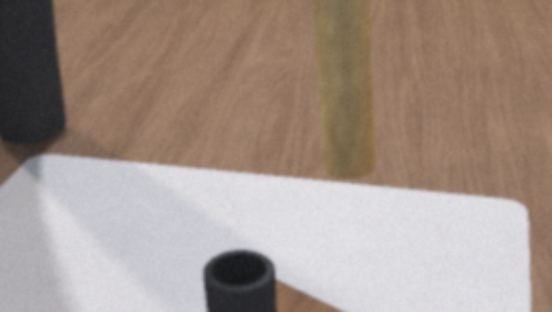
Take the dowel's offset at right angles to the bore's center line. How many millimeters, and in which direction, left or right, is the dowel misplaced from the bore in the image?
30 mm, right

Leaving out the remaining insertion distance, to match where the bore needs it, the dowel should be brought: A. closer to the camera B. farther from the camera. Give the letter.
A

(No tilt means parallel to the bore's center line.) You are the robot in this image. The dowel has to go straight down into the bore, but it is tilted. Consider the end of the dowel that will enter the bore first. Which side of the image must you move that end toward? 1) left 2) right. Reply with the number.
1

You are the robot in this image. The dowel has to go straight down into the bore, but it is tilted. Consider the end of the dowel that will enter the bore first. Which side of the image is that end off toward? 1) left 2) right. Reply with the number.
2
